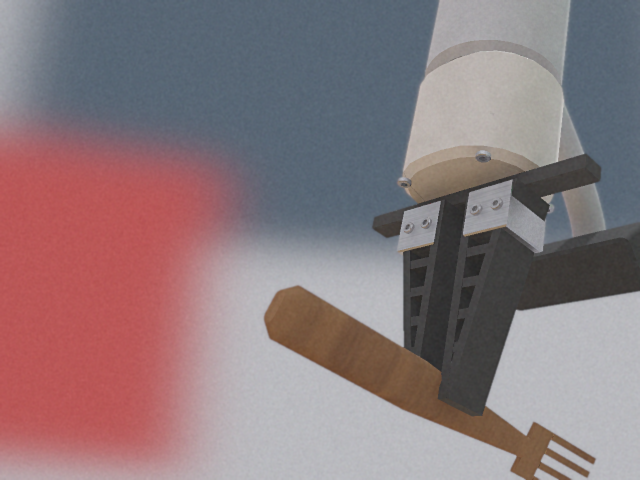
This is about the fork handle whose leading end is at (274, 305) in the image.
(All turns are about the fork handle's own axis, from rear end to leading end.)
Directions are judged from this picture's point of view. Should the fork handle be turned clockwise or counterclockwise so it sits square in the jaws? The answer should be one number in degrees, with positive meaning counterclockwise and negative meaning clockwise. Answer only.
+22
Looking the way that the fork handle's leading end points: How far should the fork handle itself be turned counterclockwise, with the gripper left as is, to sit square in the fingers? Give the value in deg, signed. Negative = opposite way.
-22
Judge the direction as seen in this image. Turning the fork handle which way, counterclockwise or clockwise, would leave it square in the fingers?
Counterclockwise
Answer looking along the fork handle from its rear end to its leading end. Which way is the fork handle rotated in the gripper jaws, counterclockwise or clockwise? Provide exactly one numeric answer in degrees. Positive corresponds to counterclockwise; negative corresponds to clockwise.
+22
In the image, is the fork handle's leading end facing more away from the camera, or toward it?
Toward
